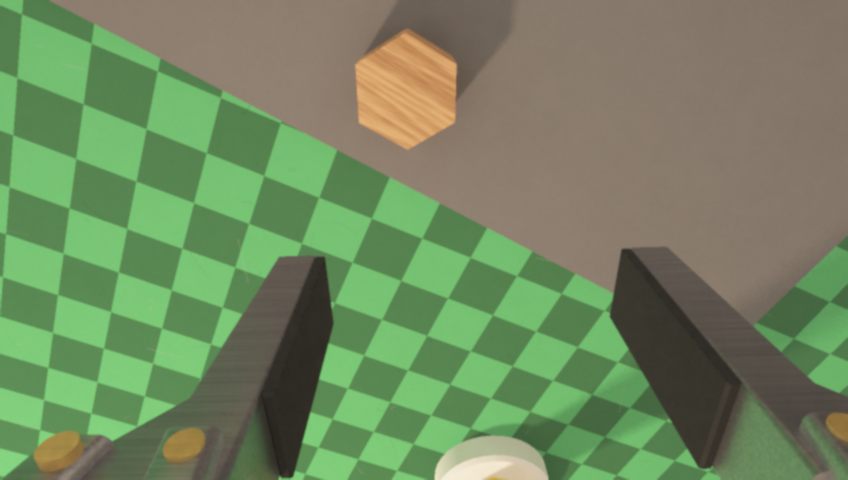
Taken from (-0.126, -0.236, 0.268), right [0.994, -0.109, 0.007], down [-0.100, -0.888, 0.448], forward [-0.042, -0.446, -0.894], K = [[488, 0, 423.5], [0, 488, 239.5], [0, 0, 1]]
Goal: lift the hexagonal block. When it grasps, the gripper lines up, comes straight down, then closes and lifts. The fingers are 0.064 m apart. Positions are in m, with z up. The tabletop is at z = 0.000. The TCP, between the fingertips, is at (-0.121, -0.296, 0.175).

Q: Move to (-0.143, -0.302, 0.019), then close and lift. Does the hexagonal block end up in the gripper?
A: No

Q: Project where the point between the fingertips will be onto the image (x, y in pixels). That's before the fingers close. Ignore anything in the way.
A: (401, 139)

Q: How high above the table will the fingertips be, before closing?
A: 0.019 m
